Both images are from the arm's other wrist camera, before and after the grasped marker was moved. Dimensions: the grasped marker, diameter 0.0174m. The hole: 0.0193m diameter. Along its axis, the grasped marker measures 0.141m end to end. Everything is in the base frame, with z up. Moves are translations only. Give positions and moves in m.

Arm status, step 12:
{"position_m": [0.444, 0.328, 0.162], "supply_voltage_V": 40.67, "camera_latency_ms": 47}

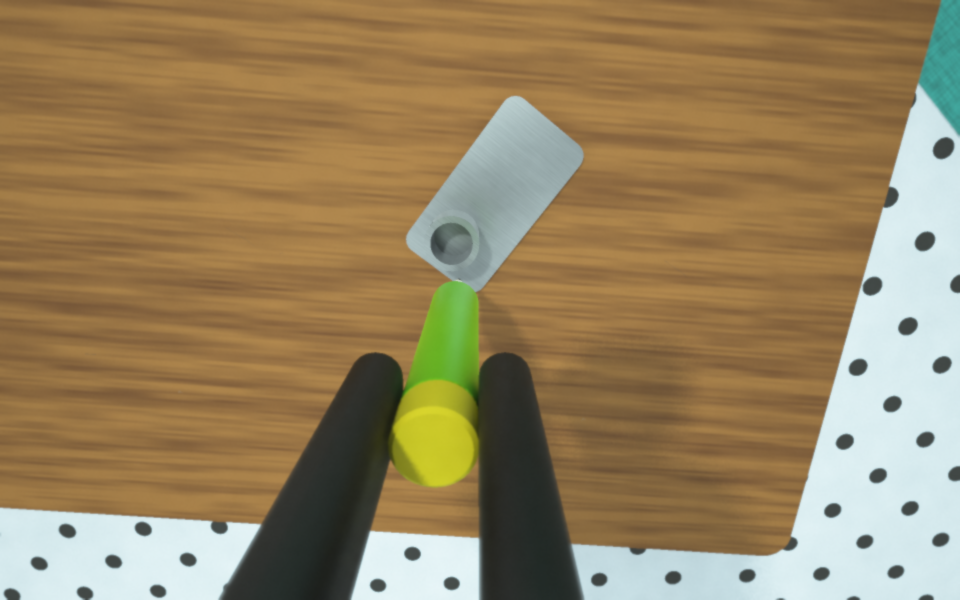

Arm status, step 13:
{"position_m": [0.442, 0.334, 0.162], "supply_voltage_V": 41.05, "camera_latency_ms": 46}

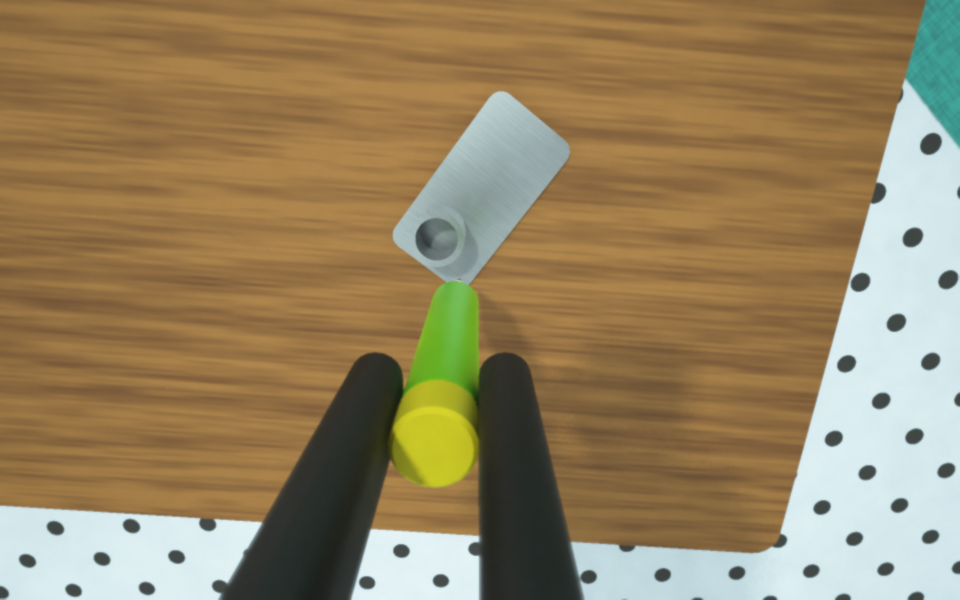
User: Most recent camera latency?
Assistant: 46 ms
